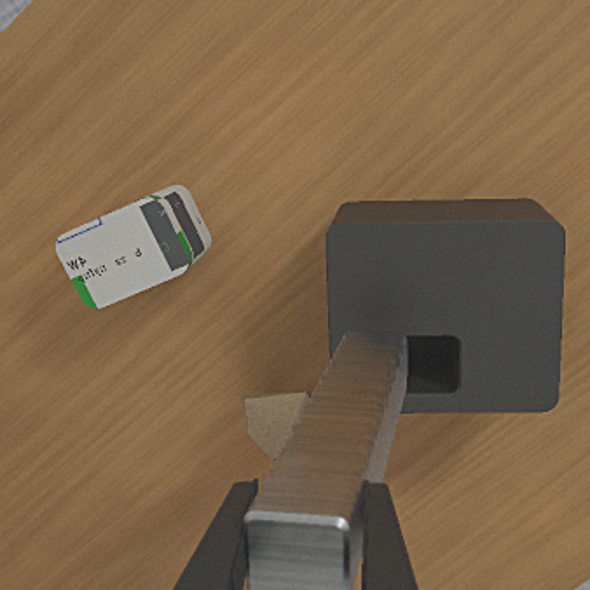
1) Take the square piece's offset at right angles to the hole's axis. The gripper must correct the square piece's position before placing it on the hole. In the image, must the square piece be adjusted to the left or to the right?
To the right
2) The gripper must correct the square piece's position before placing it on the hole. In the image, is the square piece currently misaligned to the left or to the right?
To the left
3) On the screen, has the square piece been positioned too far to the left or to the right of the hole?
It has been positioned too far to the left.
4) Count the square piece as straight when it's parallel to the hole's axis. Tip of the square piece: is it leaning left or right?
Right.
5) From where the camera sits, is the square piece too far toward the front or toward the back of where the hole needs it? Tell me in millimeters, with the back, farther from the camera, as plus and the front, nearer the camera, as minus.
-10.0 mm
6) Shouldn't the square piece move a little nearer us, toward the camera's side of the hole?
No
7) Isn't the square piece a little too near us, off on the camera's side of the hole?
Yes
